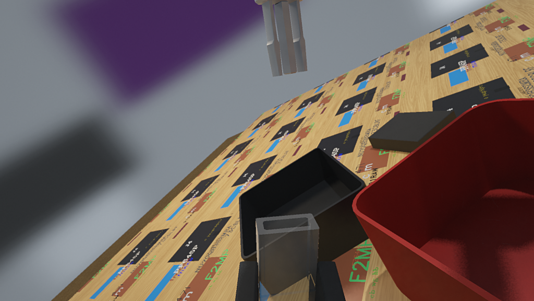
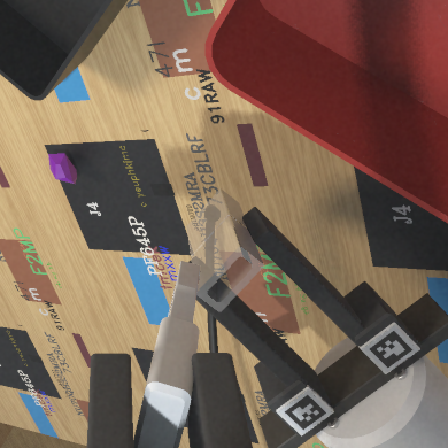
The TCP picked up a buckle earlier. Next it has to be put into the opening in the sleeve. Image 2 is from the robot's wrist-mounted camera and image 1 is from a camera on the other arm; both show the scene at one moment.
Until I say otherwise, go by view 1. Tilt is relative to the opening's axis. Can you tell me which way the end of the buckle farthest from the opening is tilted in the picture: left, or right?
Left
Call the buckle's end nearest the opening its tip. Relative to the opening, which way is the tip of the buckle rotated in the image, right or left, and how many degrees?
Right, 8 degrees
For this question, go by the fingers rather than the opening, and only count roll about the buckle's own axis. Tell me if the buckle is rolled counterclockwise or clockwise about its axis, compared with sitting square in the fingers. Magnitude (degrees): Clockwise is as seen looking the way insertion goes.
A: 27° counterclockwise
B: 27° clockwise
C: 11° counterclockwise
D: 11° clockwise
D
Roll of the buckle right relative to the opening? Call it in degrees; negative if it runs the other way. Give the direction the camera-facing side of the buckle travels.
+28
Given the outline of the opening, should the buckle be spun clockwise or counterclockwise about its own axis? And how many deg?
clockwise, 28°
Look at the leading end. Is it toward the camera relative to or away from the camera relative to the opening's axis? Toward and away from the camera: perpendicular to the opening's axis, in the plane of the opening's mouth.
away
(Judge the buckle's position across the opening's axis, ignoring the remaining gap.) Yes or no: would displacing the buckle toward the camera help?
Yes
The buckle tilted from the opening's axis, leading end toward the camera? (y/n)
yes
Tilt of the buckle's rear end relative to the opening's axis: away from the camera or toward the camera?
away
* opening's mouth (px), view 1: (286, 223)
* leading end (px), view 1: (290, 73)
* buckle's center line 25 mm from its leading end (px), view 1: (282, 11)
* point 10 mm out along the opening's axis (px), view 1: (286, 201)
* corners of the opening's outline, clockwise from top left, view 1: (262, 221), (307, 217), (311, 225), (264, 230)
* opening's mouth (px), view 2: (229, 279)
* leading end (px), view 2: (184, 290)
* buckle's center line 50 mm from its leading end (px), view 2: (158, 434)
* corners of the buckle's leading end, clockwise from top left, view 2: (180, 260), (201, 265), (187, 318), (168, 313)
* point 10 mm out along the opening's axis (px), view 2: (233, 293)
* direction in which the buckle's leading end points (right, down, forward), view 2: [0.22, -0.27, 0.94]
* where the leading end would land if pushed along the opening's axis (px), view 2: (176, 213)
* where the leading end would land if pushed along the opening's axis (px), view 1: (289, 188)
